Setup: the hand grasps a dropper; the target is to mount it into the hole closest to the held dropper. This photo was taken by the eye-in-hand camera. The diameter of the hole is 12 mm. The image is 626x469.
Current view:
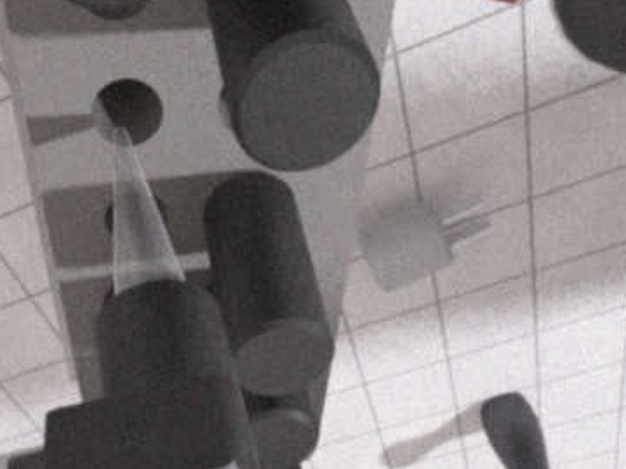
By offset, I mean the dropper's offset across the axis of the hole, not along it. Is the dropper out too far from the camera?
Yes
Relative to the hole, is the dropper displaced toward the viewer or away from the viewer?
Away from the viewer
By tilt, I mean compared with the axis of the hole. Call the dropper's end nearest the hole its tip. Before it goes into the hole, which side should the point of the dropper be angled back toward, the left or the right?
It should be angled back toward the right.
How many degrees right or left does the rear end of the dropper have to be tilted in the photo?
5° left.
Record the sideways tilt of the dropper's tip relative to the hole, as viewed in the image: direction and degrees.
Left, 5°
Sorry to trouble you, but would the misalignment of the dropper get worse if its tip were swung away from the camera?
No
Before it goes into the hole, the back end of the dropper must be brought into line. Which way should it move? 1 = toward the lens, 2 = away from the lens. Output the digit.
1
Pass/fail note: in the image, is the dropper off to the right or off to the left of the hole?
Off to the left
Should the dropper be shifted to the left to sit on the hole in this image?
No
